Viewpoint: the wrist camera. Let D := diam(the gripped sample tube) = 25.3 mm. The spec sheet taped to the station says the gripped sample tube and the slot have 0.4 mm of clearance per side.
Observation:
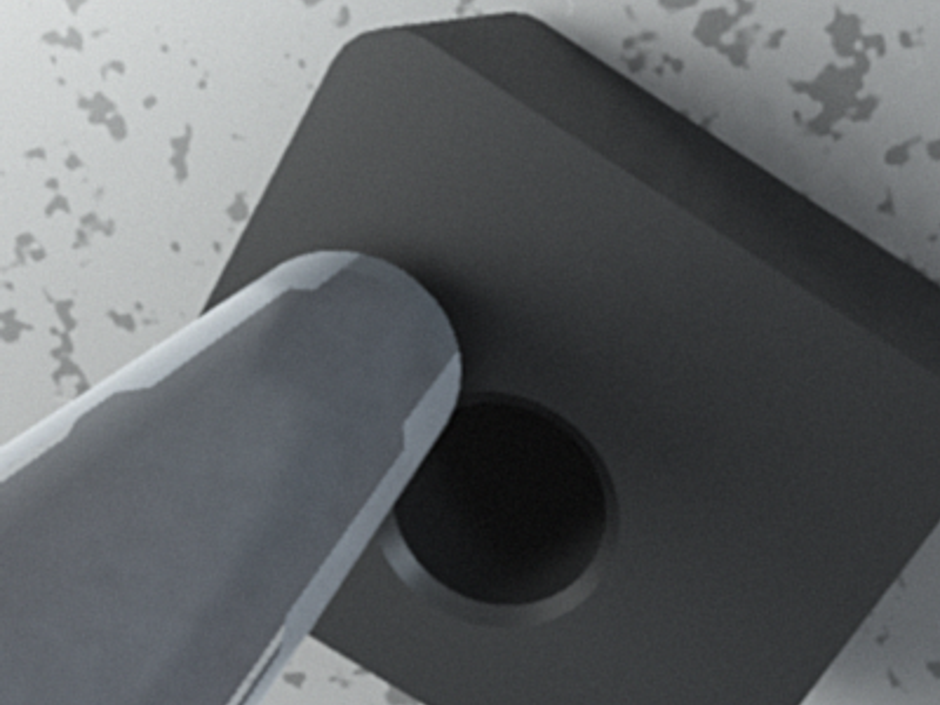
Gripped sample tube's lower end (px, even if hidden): (348, 361)
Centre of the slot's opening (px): (494, 512)
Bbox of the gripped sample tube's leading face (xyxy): [245, 261, 450, 457]
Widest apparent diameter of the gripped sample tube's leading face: 210 px
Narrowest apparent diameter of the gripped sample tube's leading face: 190 px
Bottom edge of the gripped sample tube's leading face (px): (357, 457)
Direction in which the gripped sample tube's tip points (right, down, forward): [0.00, -0.32, 0.95]
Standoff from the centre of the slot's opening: 5.1 mm
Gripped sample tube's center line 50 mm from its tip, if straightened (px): (118, 531)
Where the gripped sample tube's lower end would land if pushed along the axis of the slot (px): (364, 349)
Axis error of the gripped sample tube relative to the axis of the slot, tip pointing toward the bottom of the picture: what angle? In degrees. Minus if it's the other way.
-0.2
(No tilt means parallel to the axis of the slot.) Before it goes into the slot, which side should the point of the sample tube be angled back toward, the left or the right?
It should be angled back toward the right.
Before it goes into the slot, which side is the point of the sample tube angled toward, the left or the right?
It's angled toward the left.
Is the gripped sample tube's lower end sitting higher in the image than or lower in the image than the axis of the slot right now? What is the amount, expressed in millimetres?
Higher, 19.6 mm
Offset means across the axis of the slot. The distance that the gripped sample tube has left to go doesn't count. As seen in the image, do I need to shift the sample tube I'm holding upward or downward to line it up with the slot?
downward
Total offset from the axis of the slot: 24.1 mm
